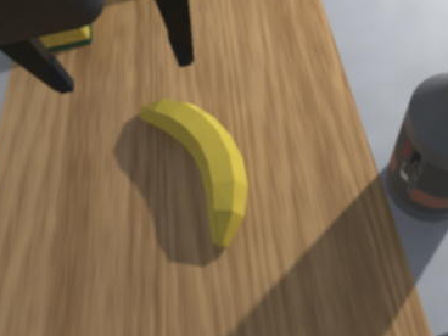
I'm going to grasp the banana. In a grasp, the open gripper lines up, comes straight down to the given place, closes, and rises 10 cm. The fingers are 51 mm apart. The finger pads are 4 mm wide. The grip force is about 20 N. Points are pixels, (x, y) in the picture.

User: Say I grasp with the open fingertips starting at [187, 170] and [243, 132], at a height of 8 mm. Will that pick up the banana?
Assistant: Yes.
